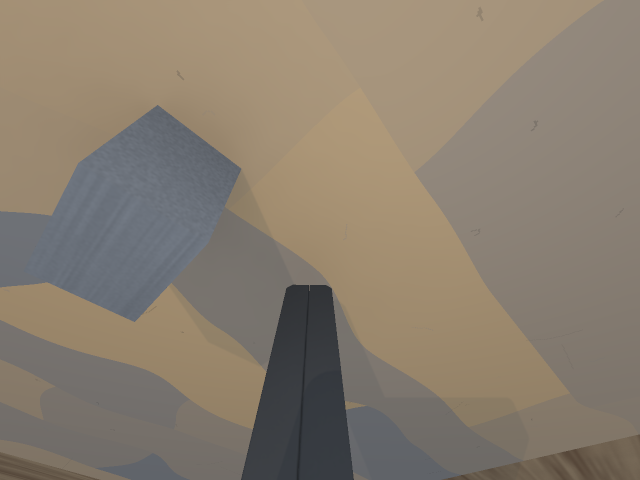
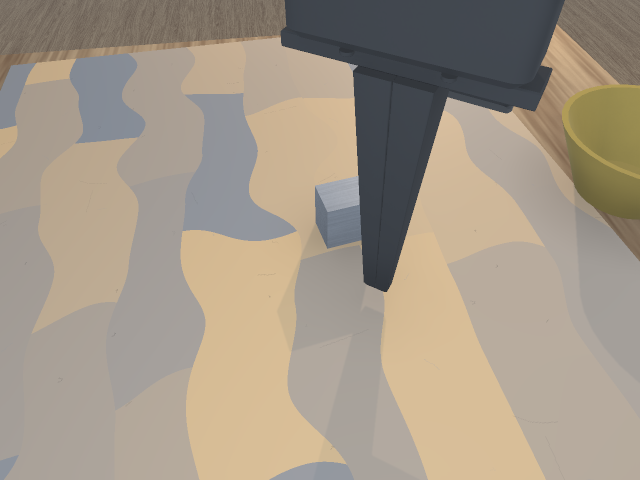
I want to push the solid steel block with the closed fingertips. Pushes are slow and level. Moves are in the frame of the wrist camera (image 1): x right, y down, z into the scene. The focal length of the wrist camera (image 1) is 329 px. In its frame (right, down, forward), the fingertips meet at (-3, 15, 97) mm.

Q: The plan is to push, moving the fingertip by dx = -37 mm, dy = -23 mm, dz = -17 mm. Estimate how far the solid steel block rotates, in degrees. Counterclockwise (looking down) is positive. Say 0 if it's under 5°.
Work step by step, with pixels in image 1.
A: The push goes from (309, 291) to (156, 208).
In image 1, it goes mostly left.
The center of mass is at (146, 213). Projected to the push's height, it's at (161, 194).
The push's line passes below the center of mass.
Pushing left, below the center of mass, turns it clockwise.
Answer: -45
